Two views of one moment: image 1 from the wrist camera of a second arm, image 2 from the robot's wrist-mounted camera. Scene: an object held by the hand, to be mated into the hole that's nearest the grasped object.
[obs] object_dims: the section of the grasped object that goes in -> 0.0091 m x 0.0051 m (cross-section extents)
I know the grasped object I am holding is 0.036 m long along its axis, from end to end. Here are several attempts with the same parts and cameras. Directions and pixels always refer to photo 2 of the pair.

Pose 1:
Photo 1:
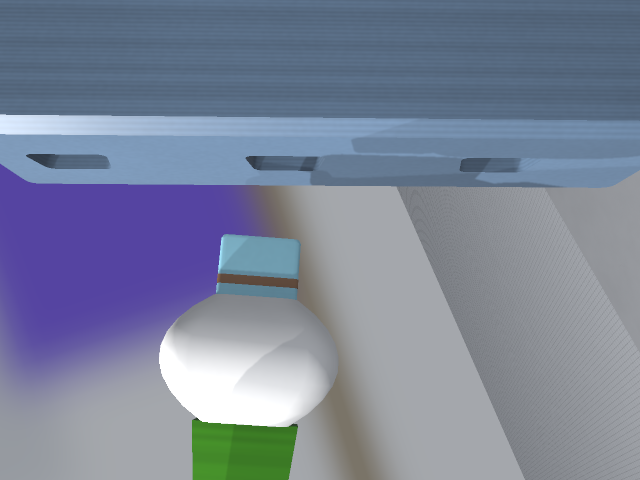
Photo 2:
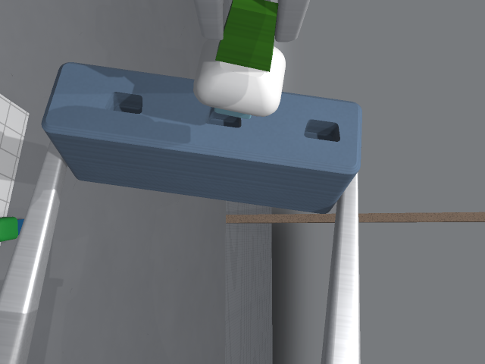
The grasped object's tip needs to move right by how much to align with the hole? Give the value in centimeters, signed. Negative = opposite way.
-0.23

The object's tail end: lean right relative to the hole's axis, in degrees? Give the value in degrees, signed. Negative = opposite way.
4

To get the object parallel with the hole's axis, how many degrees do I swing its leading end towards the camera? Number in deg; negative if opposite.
1

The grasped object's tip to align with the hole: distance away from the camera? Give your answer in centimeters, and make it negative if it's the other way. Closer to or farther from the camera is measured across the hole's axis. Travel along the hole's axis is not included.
0.35
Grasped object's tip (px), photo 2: (233, 107)
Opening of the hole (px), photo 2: (224, 116)
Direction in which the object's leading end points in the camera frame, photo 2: [-0.12, 0.35, 0.93]

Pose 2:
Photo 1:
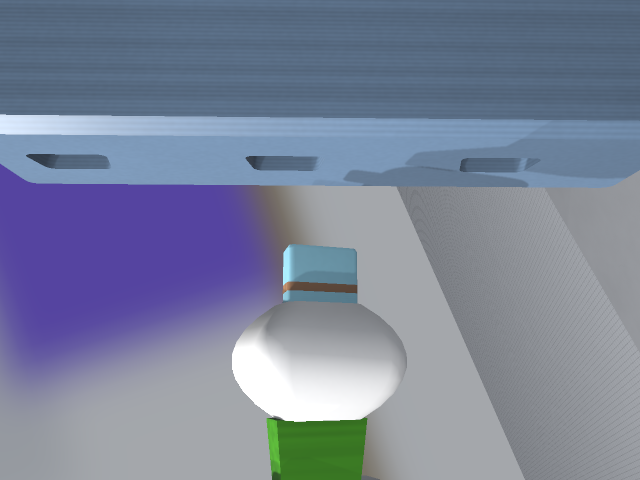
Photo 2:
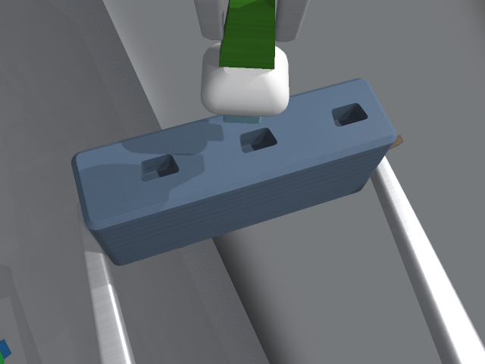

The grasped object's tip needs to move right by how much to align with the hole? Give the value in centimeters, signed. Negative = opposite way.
0.47

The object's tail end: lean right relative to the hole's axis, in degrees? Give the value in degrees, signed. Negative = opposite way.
0

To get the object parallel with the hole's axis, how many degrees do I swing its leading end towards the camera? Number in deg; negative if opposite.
0

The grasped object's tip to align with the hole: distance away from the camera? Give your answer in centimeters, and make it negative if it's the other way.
-0.03
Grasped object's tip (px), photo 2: (241, 114)
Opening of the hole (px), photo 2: (257, 139)
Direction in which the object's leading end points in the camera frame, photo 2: [-0.05, 0.42, 0.91]

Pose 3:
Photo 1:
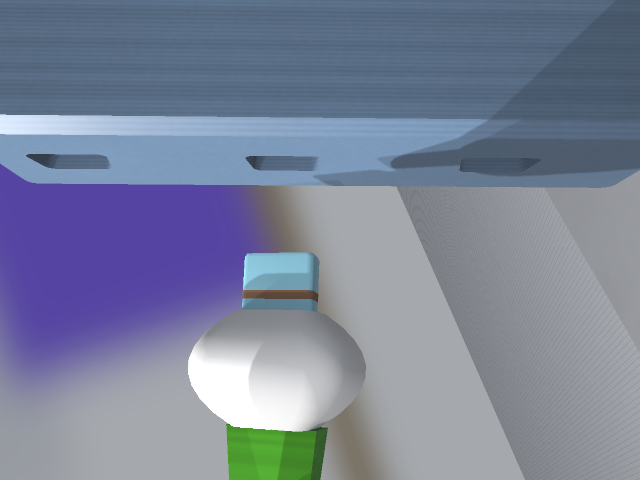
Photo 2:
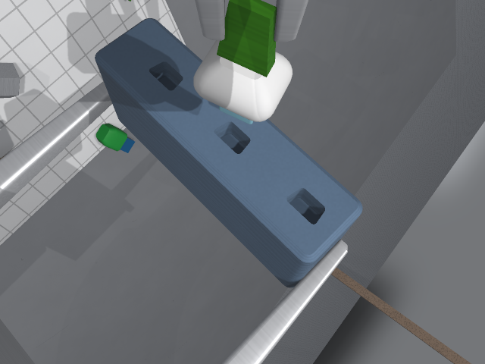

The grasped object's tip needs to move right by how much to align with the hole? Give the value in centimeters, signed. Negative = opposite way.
-0.12

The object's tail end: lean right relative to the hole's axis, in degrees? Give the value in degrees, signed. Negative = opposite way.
2

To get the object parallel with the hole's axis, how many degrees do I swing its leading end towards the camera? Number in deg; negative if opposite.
1

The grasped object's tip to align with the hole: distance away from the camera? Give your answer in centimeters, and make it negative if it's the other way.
-0.13
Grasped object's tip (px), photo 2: (239, 109)
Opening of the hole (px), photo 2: (233, 136)
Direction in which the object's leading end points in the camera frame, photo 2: [-0.07, 0.38, 0.92]
